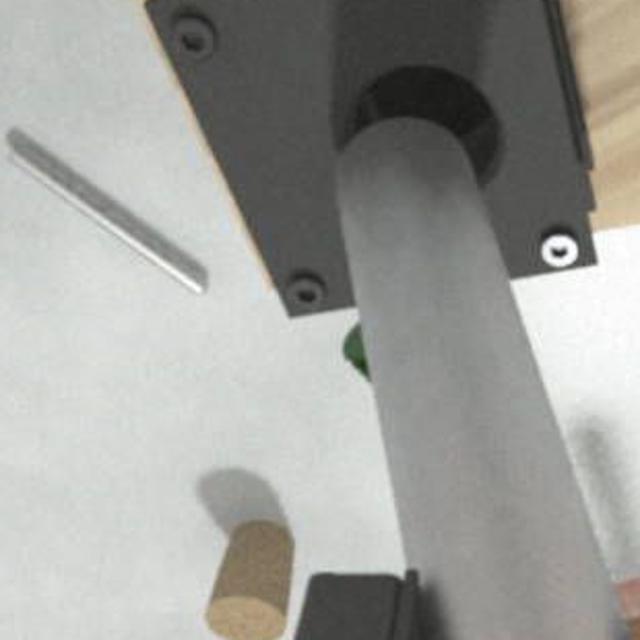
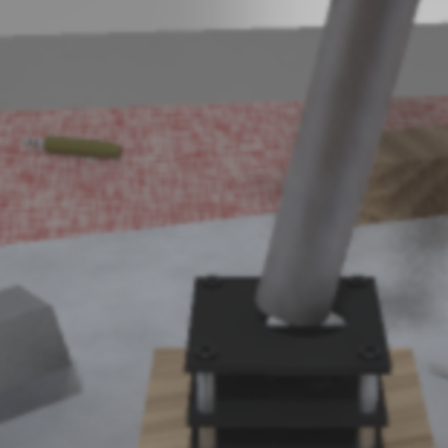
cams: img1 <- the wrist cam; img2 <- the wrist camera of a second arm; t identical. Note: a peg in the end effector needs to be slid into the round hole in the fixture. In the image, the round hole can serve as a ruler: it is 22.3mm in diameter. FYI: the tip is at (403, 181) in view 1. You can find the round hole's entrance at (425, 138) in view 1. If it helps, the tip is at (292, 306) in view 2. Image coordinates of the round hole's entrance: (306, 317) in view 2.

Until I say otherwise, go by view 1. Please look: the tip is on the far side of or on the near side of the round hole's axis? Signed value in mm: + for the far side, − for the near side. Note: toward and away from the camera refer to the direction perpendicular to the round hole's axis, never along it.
4.9
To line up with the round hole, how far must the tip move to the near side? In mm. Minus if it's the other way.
4.9
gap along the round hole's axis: 5.0 mm
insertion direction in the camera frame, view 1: [0.00, -0.73, 0.68]
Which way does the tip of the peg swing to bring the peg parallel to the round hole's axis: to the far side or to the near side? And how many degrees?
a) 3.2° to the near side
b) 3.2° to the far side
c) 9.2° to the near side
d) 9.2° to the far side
a
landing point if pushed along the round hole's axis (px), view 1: (406, 163)
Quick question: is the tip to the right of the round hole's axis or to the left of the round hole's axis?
left
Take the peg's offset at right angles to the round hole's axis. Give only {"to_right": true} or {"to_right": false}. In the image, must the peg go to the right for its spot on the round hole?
{"to_right": true}
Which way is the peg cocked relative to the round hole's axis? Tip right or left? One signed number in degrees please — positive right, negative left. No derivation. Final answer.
-12.5
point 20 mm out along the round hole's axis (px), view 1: (414, 212)
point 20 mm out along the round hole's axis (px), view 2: (307, 251)
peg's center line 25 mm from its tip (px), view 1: (428, 276)
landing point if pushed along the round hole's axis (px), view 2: (292, 323)
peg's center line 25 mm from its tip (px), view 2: (314, 224)
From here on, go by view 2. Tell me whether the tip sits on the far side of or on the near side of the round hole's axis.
near side
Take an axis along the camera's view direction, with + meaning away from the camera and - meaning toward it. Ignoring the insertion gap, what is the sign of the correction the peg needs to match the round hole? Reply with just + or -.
+
